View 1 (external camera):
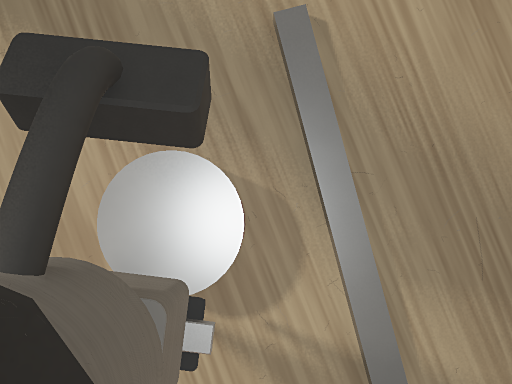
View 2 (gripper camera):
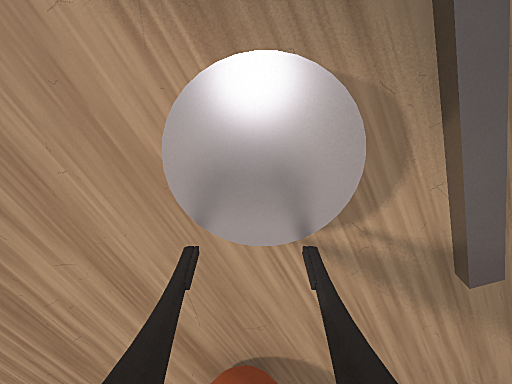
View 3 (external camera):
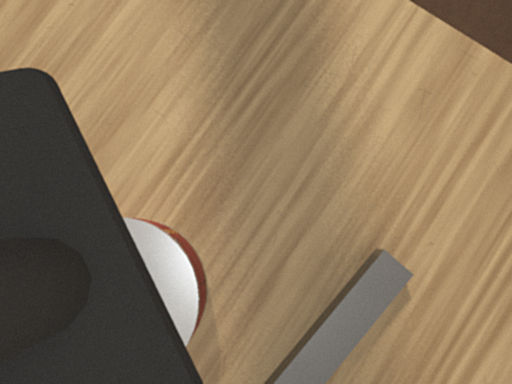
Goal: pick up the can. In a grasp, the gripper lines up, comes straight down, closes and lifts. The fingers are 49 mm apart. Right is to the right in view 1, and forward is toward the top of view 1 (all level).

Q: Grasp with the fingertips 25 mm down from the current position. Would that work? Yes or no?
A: No
